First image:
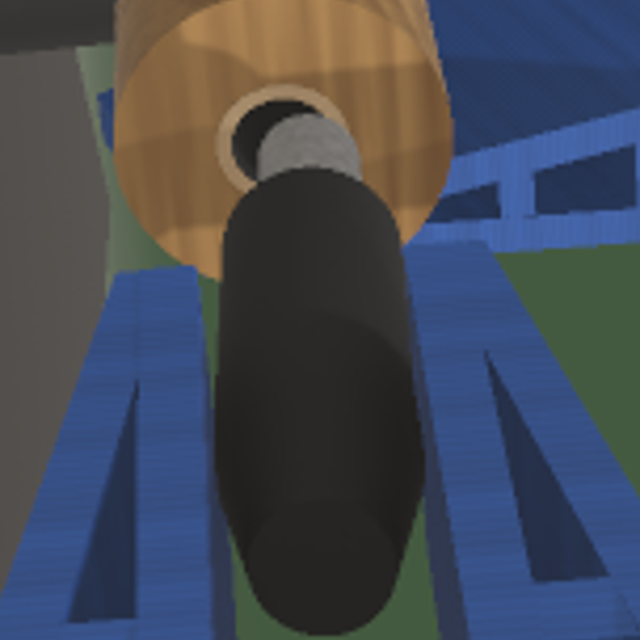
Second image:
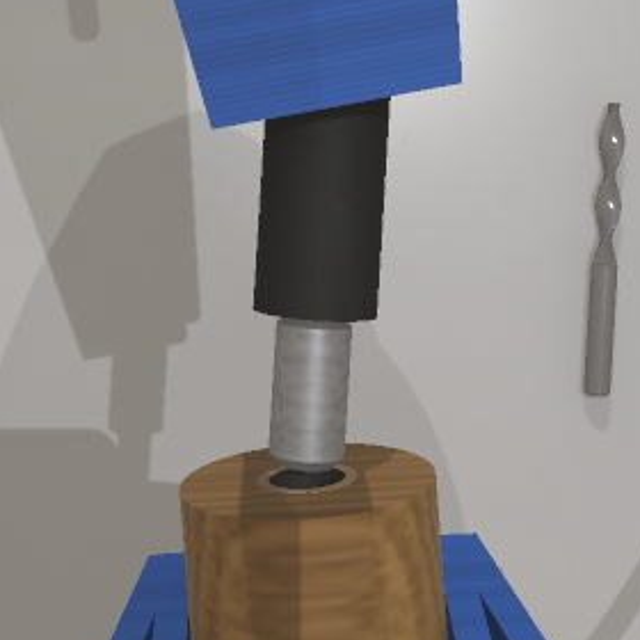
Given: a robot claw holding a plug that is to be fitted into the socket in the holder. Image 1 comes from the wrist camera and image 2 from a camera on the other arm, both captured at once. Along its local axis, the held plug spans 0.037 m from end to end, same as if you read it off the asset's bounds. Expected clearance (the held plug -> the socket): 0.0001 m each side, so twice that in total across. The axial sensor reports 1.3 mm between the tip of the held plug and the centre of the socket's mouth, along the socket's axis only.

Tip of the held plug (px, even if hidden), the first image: (308, 155)
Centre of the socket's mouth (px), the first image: (283, 144)
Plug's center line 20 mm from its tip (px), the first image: (314, 345)
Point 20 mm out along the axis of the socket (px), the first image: (305, 379)
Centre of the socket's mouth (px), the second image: (307, 477)
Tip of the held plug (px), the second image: (305, 464)
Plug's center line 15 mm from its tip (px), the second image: (318, 257)
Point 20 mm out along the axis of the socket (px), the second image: (286, 206)
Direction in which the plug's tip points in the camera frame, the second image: [-0.06, 1.00, -0.01]
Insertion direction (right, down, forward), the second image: [0.08, 1.00, 0.02]
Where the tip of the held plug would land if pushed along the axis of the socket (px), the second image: (307, 483)
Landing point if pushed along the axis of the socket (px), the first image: (307, 142)
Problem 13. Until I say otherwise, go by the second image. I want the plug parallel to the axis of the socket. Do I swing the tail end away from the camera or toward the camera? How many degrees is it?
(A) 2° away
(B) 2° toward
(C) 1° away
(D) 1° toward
B
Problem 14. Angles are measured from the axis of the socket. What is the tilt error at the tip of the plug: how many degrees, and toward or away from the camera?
2° toward the camera
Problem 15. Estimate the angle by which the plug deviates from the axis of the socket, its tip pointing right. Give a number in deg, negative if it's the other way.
-8
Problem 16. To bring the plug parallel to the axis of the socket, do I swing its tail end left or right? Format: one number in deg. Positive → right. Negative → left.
-8
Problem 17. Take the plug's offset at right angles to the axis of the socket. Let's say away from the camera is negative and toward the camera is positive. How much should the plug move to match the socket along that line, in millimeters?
-1.3 mm
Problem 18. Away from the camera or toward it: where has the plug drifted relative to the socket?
Toward it
